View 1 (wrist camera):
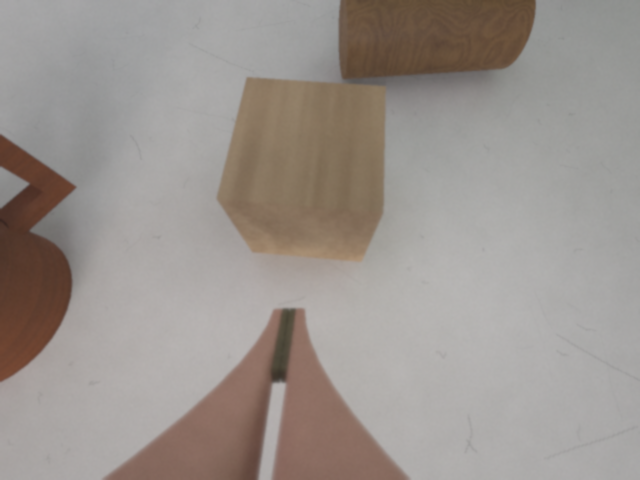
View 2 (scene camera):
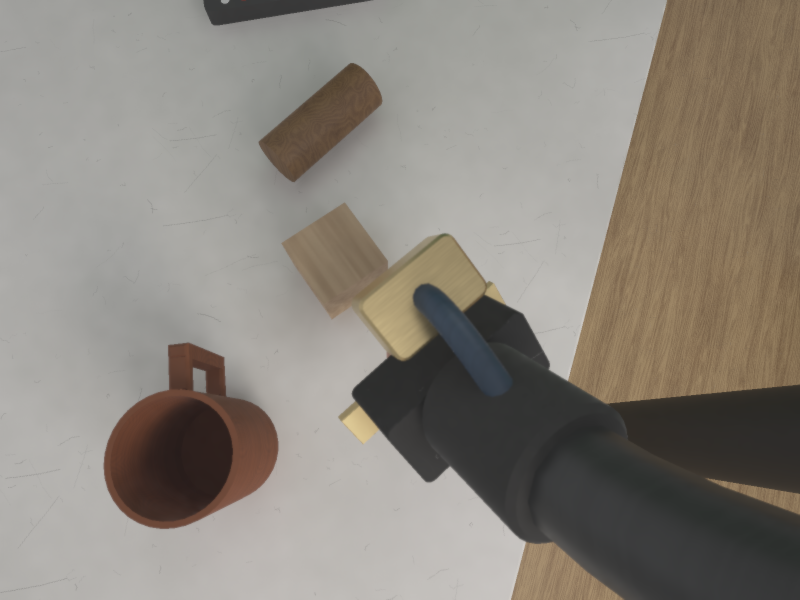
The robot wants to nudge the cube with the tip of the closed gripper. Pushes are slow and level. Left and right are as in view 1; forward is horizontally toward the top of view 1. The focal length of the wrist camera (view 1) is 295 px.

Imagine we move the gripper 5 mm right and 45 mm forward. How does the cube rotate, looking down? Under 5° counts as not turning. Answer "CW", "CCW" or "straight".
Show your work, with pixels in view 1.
The push goes from (289, 313) to (305, 195).
In view 1, it goes mostly up.
The center of mass is at (310, 179). Projected to the push's height, it's at (309, 169).
The push's line passes through the center of mass.
Pushing up, through the center of mass, slides it with almost no turn.
Answer: straight
